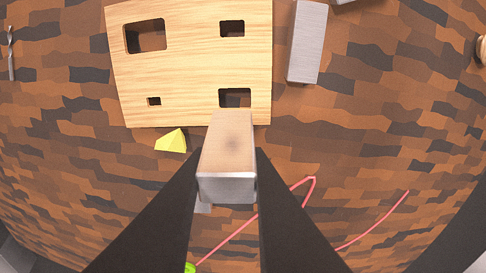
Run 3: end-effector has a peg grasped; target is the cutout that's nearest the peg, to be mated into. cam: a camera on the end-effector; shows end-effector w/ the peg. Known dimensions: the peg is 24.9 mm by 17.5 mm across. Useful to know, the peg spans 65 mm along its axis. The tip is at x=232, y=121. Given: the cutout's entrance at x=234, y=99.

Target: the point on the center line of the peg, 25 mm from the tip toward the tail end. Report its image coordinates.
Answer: x=230, y=141
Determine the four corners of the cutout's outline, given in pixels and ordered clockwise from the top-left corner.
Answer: x=217, y=88, x=250, y=87, x=251, y=109, x=219, y=110
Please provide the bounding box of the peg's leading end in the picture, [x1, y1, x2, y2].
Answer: [214, 110, 250, 131]
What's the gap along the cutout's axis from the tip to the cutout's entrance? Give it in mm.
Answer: 35.2 mm
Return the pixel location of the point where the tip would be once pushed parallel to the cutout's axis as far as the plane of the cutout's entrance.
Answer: x=234, y=101
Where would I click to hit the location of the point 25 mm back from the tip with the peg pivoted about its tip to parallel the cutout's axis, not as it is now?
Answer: x=230, y=142
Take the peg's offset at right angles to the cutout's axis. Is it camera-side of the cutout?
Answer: No.
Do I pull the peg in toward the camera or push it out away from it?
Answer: Pull it in toward the camera, 2.0 mm.
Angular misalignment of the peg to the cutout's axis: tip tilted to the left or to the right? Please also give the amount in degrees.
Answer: 0°
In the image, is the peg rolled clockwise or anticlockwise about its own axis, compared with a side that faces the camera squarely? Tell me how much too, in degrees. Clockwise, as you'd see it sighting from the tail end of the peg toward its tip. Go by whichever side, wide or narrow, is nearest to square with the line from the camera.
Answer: 6° anticlockwise
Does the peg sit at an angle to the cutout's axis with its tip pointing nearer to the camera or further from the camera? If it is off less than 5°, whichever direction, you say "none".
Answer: none
